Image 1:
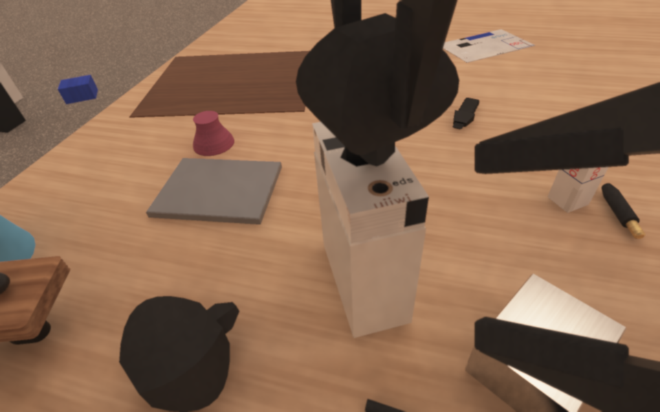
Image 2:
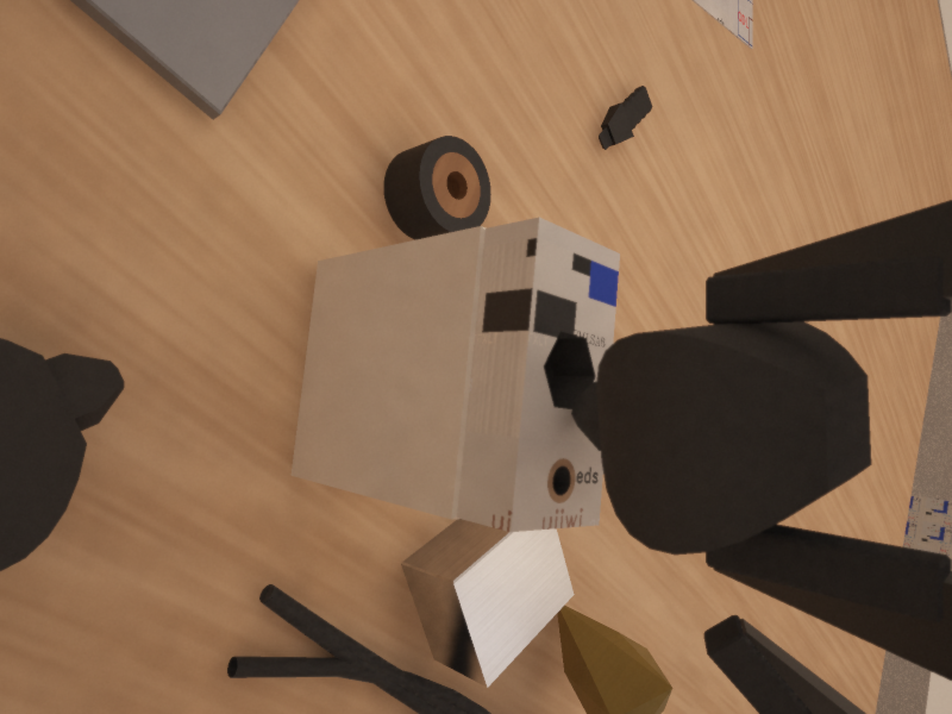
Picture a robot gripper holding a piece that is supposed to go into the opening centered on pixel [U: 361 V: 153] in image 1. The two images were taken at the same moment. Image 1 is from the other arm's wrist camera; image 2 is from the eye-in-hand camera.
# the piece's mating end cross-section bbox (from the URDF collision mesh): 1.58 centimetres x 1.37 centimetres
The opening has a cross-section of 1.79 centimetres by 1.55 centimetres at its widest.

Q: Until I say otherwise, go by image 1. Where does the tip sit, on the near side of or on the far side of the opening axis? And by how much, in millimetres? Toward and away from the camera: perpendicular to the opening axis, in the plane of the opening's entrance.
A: 6.4 mm to the near side
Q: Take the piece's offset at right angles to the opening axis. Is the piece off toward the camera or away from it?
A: toward
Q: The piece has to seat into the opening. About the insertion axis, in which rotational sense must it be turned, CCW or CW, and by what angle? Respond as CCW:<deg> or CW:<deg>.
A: CW:13
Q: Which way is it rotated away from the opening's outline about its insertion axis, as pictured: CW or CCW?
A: CCW
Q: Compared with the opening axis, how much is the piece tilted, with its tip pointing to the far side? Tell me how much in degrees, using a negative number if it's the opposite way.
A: 1
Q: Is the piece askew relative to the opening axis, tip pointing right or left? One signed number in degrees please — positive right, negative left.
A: 3
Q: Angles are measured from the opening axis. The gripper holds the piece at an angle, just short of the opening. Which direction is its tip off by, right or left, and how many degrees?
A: Right, 3 degrees
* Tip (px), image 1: x=376, y=161
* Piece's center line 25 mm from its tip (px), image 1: x=374, y=103
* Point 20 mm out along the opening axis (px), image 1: x=361, y=108
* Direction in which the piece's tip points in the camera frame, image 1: [0.10, 0.72, 0.69]
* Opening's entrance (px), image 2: x=570, y=371
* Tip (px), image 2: x=581, y=411
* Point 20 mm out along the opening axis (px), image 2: x=657, y=373
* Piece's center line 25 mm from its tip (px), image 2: x=690, y=418
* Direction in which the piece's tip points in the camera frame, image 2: [-0.66, 0.01, 0.75]
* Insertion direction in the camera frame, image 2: [-0.70, 0.00, 0.72]
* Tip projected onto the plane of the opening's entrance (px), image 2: x=577, y=411
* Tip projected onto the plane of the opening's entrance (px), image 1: x=376, y=163
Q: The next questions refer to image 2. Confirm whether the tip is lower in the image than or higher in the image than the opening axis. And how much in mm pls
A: 8.2 mm lower
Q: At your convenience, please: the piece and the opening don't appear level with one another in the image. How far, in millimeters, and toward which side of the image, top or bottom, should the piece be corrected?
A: Toward the top, 8.2 mm
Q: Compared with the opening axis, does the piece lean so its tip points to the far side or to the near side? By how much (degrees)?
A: 3 degrees to the far side
